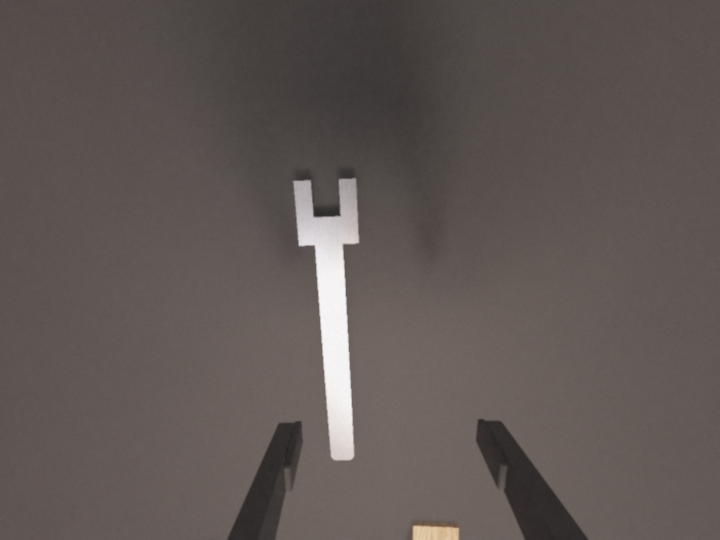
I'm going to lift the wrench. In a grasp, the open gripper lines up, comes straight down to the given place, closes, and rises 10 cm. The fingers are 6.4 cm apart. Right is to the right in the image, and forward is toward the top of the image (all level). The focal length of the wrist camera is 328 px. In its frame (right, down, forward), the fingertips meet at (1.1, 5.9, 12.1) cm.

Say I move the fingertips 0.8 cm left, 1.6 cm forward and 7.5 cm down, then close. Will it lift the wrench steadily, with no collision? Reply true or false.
true

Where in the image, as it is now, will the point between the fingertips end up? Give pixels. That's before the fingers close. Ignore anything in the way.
(364, 313)

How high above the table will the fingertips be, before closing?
0.4 cm

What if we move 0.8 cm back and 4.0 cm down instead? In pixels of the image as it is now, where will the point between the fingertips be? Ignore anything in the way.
(381, 386)

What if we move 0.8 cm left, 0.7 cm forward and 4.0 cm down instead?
(365, 358)

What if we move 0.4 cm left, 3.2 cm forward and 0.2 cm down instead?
(378, 349)

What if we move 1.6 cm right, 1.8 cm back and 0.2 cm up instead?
(431, 475)

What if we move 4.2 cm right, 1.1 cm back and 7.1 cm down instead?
(449, 358)
